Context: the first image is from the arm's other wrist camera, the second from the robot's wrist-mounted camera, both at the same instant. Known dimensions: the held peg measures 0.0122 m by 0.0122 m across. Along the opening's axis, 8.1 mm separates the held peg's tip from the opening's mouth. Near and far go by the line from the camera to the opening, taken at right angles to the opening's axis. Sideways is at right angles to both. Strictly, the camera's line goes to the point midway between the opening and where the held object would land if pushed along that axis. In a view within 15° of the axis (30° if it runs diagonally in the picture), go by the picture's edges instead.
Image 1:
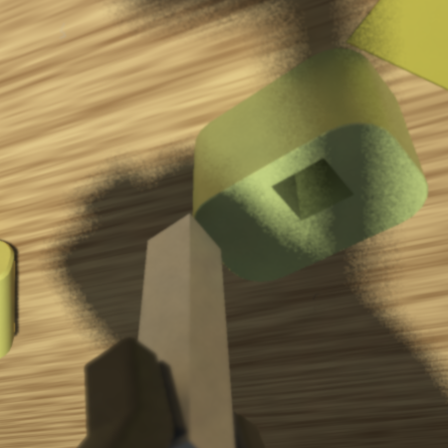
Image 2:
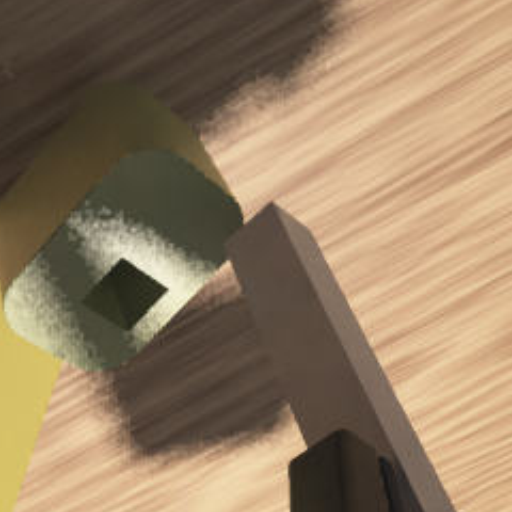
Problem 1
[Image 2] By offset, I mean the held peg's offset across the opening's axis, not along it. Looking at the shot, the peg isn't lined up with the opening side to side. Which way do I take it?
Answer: Left
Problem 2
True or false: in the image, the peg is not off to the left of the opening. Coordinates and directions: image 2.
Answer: True
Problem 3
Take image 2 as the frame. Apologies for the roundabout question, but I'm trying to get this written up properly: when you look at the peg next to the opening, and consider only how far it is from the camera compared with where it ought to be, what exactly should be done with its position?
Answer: Move it farther from the camera
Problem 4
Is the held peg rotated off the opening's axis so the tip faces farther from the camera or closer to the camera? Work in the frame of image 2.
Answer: Closer
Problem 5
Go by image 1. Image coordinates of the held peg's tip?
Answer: (183,245)
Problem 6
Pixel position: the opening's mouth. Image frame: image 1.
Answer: (312,190)
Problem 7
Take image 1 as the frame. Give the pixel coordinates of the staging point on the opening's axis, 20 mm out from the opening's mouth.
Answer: (321,247)
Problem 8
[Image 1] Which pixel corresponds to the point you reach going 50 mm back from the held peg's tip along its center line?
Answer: (182,375)
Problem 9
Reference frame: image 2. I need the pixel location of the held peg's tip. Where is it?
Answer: (266,236)
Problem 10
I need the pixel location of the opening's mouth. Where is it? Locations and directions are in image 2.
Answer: (125,295)
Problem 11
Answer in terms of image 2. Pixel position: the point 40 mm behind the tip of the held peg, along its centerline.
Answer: (343,401)
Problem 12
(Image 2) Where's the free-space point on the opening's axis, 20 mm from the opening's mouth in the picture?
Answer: (144,355)
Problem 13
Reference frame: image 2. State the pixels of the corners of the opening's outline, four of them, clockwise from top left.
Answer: (121,256), (169,289), (128,332), (79,302)
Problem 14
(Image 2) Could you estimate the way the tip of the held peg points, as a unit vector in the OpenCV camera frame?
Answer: [-0.23, -0.74, 0.63]
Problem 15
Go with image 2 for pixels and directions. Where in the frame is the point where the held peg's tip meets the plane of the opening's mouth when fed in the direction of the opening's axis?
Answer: (254,216)
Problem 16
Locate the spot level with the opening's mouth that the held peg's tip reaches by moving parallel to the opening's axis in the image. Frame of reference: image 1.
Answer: (184,223)
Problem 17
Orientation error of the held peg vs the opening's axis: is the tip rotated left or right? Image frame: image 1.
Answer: Left
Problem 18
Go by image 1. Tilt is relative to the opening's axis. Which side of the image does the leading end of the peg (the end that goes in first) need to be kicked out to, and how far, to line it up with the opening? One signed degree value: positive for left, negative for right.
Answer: -2°
